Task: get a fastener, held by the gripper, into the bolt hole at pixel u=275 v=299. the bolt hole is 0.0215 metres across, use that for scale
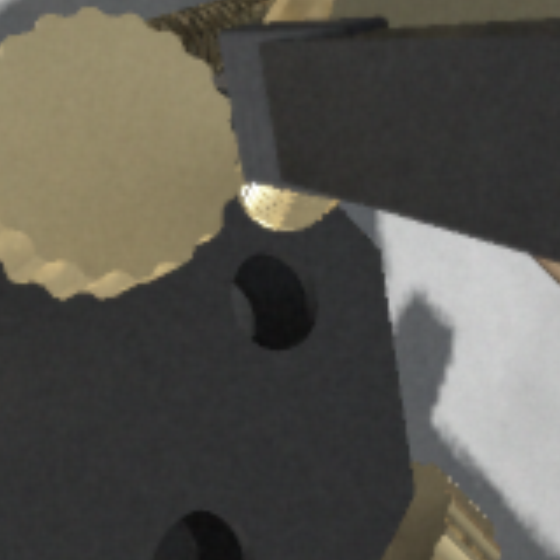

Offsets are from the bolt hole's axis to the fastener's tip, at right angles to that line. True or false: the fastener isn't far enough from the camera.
True
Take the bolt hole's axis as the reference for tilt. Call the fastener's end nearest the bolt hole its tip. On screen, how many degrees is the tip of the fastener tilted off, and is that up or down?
5°, down
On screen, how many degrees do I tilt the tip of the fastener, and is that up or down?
5°, up
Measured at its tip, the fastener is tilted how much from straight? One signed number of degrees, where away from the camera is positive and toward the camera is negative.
+11°
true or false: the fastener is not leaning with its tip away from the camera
false
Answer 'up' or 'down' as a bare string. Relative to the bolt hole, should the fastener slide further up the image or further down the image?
down
